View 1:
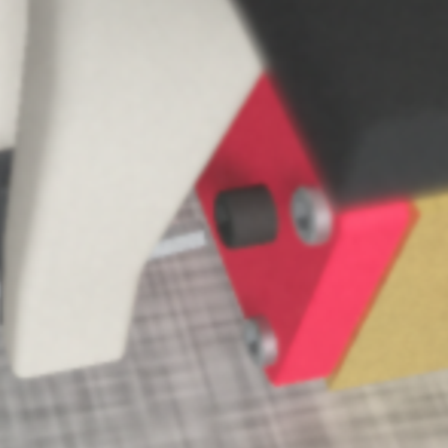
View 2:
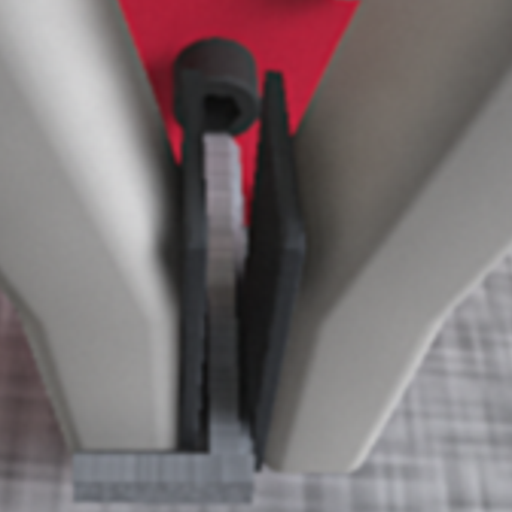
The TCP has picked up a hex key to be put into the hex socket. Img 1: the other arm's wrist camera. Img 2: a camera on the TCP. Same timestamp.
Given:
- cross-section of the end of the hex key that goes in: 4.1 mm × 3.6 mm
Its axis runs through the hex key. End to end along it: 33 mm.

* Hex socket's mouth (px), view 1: (222, 221)
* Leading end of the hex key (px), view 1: (202, 232)
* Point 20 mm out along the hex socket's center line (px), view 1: (72, 248)
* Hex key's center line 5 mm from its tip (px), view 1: (165, 241)
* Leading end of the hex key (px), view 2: (215, 145)
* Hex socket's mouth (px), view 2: (217, 112)
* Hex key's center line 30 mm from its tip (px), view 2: (223, 469)
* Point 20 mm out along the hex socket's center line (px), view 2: (227, 289)
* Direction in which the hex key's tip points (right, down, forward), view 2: [0.01, -0.90, 0.44]
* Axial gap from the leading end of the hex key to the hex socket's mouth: 2.4 mm
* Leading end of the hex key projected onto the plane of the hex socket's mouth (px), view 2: (214, 127)
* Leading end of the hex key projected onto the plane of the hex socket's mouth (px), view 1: (220, 229)

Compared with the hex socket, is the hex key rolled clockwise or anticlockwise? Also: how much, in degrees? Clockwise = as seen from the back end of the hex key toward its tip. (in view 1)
Anticlockwise, 5 degrees

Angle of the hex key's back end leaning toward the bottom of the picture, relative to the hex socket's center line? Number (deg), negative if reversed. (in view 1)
4

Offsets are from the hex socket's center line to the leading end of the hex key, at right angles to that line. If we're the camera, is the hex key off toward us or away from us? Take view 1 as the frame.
away from us

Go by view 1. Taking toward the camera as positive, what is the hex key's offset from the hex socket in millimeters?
-1.6 mm

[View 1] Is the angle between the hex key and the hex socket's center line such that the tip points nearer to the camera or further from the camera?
Nearer

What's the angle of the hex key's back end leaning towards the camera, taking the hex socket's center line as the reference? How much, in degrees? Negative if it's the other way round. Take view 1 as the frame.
-6

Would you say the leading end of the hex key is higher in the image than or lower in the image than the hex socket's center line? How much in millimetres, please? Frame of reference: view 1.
Lower, 1.0 mm

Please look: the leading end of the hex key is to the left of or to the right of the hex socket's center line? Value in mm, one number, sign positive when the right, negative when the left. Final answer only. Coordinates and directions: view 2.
-0.3

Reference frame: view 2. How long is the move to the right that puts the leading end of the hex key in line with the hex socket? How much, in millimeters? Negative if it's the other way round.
0.3
